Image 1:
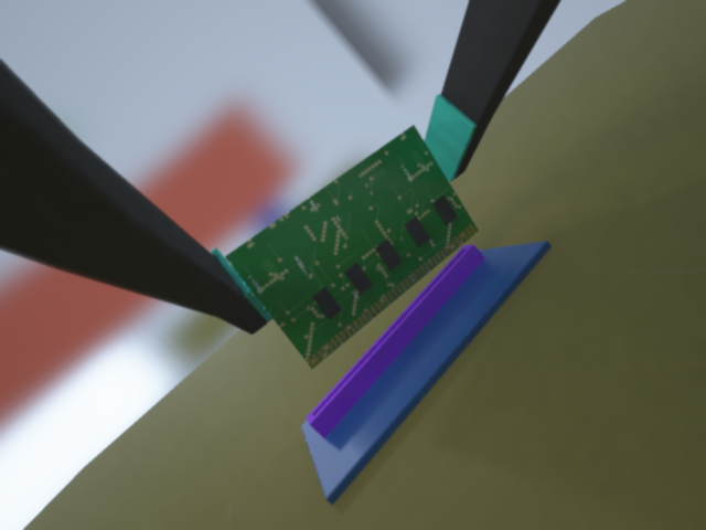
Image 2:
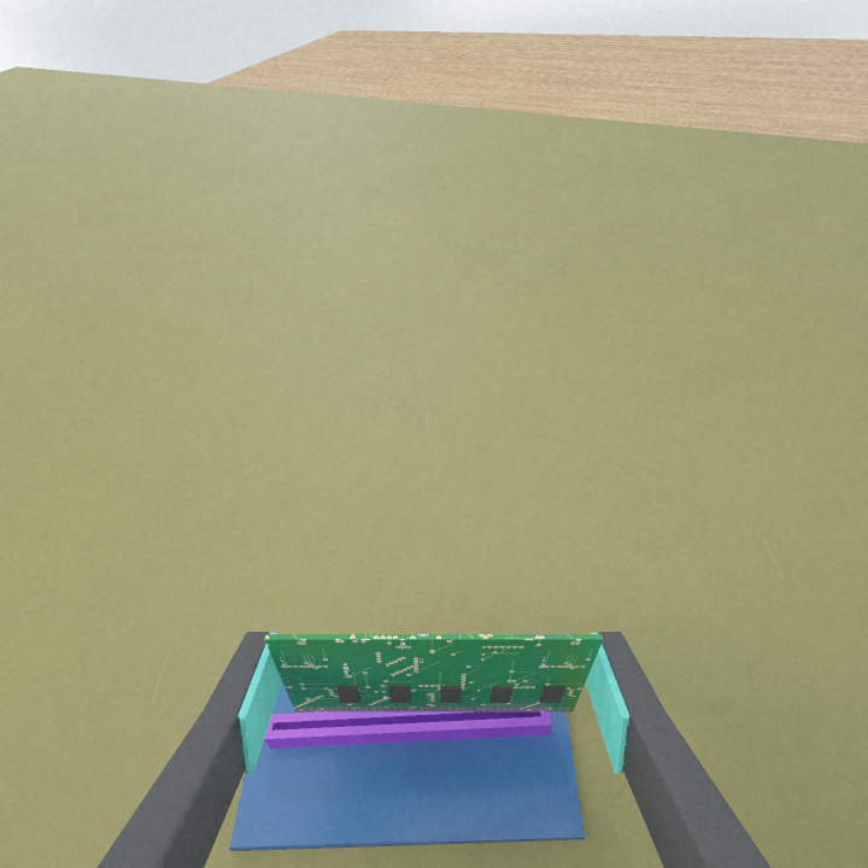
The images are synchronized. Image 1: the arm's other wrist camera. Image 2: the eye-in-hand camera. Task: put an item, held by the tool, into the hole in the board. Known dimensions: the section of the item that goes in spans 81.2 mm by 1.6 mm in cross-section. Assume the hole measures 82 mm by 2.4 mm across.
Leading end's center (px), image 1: (400, 295)
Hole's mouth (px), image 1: (393, 327)
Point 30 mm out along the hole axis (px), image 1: (336, 267)
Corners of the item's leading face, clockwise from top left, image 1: (315, 364), (473, 233), (475, 233), (316, 365)
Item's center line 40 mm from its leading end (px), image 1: (337, 203)
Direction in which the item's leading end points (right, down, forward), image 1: [0.56, 0.80, 0.19]
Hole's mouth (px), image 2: (404, 719)
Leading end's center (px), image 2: (434, 709)
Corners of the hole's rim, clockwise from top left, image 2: (276, 722), (536, 708), (537, 716), (275, 730)
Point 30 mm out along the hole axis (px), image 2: (386, 671)
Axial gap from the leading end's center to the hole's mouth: 6.3 mm
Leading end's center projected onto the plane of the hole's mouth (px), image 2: (436, 718)
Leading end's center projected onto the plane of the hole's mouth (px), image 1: (411, 307)
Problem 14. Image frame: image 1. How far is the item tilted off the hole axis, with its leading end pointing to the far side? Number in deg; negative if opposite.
+3
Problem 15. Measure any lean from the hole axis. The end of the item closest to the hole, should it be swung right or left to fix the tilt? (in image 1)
It should be swung right.
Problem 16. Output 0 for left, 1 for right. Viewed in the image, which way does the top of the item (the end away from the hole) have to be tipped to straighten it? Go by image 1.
0
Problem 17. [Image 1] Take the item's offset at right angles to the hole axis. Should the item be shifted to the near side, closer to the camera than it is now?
Yes
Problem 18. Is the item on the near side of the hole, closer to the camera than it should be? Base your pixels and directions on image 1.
No
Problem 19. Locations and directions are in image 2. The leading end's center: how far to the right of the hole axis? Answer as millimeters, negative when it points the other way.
+9.3
